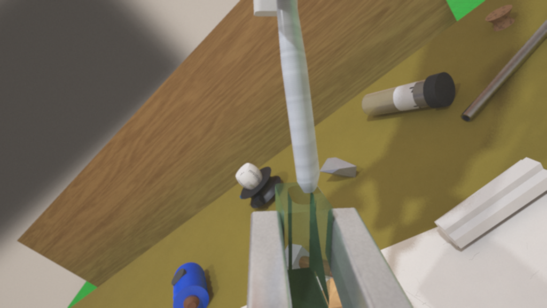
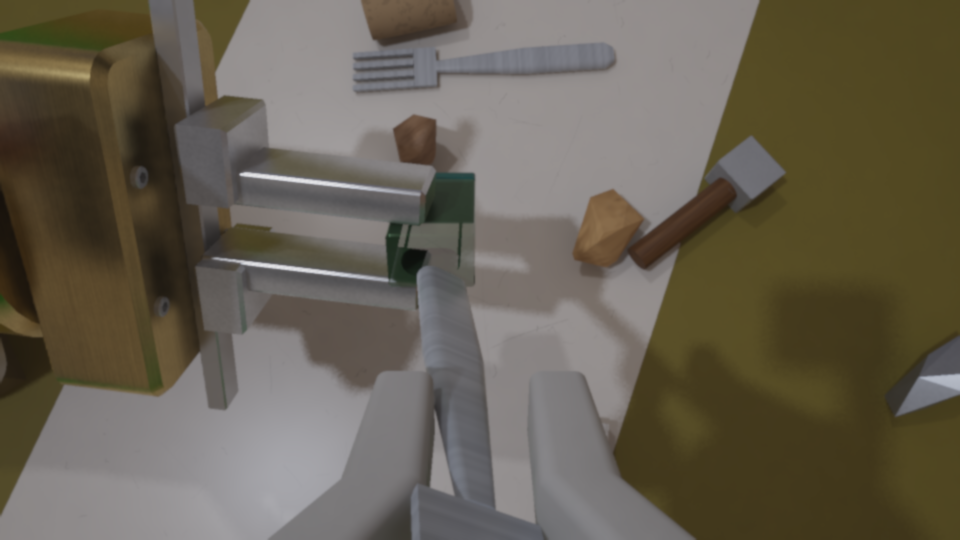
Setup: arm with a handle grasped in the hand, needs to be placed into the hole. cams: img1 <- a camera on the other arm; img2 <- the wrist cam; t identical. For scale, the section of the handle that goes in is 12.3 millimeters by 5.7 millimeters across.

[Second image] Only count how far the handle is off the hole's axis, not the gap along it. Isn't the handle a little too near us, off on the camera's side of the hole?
No
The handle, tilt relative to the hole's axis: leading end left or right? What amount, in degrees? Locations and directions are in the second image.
6° left
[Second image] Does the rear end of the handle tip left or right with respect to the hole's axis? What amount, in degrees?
6° right
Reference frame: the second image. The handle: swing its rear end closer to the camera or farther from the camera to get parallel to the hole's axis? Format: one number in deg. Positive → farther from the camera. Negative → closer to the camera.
7
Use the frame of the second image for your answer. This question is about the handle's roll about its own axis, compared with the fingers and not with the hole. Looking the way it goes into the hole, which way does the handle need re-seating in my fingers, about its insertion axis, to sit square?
Counterclockwise
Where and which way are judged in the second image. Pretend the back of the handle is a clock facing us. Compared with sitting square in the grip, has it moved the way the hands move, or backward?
It has moved the way the hands move, 28°.
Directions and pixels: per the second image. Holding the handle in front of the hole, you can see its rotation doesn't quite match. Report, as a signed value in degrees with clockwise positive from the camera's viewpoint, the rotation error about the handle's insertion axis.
+29 degrees
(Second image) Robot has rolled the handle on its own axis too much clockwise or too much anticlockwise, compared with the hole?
clockwise
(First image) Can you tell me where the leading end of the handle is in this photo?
[310, 189]
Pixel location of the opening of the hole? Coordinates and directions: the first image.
[301, 194]
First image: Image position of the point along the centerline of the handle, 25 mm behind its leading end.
[300, 112]
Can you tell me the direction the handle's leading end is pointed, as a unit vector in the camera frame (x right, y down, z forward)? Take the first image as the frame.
[0.15, 0.97, 0.19]
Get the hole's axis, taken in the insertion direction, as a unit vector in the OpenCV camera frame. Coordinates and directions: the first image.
[0.03, 0.96, 0.29]
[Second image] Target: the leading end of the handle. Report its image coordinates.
[440, 276]
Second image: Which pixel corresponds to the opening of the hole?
[430, 262]
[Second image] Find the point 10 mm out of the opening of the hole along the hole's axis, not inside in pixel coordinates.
[427, 282]
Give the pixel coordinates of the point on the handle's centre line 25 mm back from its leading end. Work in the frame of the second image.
[447, 323]
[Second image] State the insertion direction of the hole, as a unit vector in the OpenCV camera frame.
[0.00, -0.48, 0.88]
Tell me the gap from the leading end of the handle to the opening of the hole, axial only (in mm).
0.5
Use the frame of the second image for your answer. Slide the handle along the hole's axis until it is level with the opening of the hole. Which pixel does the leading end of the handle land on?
[440, 275]
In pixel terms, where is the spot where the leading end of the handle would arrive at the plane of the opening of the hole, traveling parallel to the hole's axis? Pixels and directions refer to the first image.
[310, 190]
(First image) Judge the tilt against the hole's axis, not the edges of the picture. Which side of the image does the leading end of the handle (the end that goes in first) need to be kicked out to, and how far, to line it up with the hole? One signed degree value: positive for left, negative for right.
8°
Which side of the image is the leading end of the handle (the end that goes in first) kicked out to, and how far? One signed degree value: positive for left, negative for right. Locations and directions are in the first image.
-8°
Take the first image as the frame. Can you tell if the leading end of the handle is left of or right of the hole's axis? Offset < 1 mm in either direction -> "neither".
Right
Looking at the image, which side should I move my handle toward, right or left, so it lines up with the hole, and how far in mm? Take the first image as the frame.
Left, 2.9 mm
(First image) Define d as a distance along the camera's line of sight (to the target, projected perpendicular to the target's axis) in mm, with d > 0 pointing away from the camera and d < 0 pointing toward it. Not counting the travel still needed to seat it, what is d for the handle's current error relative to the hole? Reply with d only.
3.1
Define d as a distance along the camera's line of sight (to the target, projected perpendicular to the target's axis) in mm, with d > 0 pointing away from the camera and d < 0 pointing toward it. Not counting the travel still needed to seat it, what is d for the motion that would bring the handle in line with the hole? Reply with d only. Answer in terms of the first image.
-3.1
